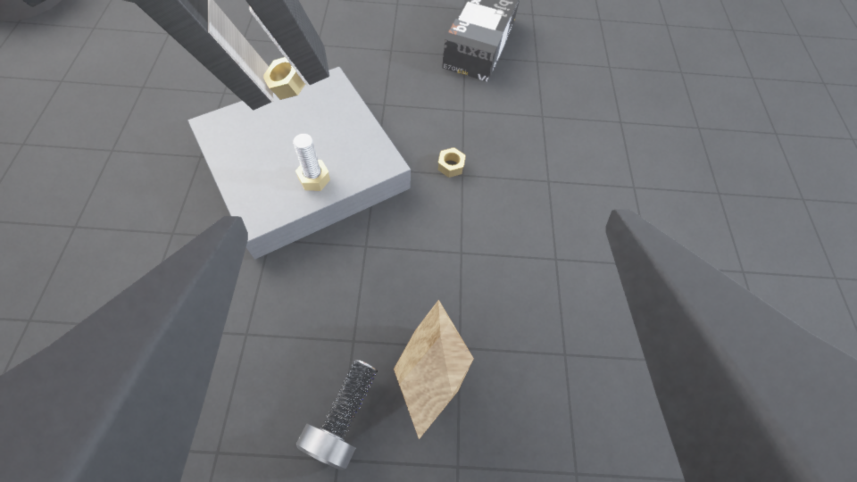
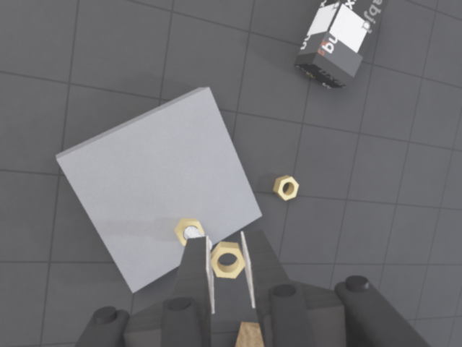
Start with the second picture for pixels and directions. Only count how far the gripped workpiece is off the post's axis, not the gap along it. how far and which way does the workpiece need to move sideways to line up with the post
0.7 mm left
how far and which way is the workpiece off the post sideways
0.7 mm right
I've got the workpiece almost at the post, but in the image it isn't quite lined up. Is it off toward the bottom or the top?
top
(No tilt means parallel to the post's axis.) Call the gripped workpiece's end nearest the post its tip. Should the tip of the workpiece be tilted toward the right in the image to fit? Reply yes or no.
no
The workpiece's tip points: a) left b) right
b
